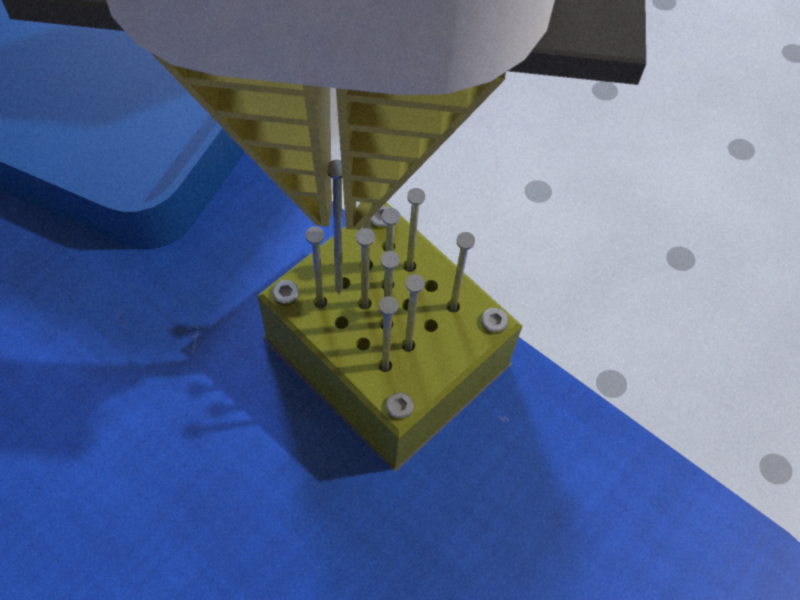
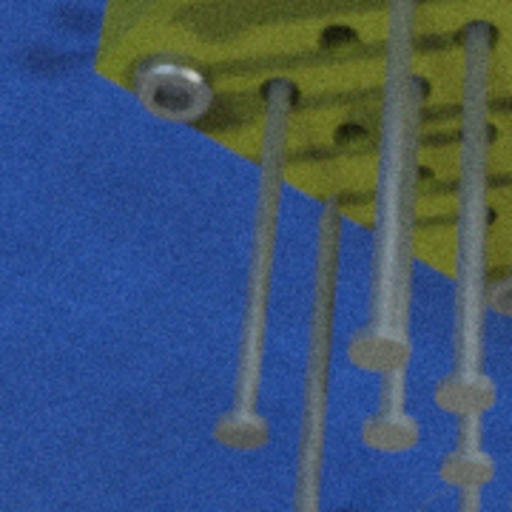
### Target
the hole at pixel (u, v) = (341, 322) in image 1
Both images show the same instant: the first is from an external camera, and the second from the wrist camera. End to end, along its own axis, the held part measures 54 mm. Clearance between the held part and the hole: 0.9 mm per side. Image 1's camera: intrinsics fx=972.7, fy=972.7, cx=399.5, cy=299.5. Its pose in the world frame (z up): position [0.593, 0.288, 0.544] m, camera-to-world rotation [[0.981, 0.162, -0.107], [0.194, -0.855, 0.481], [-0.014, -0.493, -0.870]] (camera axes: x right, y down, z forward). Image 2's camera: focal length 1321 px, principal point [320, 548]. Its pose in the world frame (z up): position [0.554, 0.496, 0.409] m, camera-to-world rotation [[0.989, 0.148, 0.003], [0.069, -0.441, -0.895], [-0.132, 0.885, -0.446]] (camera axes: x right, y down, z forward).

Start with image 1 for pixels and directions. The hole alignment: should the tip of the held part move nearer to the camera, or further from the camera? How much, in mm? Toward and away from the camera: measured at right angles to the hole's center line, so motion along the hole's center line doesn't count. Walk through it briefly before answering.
Image 1: tip at [338, 294], hole at [341, 322]
Image 2: tip at [332, 194], hole at [351, 136]
Let g be the gap along the axis, d the offset away from image 1's camera, and s the offset to the right in image 1
s ≈ -0.4 mm
In image 1 it looks 7.2 mm out along the axis: 0.43 g + 0.9 d = 7.2
In image 2 it looks 5.0 mm out along the axis: 0.75 g - 0.64 d - 0.15 s = 5.0
Solving: g = 9.5 mm, d = 3.4 mm
Final answer: 3.4 mm nearer

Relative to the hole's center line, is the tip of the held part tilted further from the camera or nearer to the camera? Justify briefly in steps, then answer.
If it were straight, the held part would be seen about 27° from end-on
It's seen about 29° from end-on
Its back end leans 29 - 27 = 2° further from the camera, so its tip points nearer to the camera
Final answer: Nearer

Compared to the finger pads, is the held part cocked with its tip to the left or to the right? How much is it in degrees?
0 degrees

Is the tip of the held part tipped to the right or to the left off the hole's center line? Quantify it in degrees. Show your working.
Tip at [338, 294]
50 mm back along its center line: [337, 177]
If it were straight, that would be at [334, 186]
The difference has a component of 3.4 px to the right
At about 4.78 px/mm, that's 3.4 / 4.78 = 0.7 mm
Its back end leans asin(0.7 / 50) = 1° that way, so its tip points to the left
Final answer: 1 degree left
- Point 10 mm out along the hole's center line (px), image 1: [340, 305]
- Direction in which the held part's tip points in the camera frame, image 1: [-0.05, 0.48, 0.87]
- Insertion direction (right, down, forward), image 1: [-0.04, 0.45, 0.89]
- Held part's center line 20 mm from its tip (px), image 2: [316, 384]
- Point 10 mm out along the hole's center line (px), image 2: [344, 223]
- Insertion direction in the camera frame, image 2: [0.08, -0.91, 0.41]
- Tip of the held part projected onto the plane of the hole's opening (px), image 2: [340, 110]
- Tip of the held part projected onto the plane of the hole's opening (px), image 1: [339, 310]
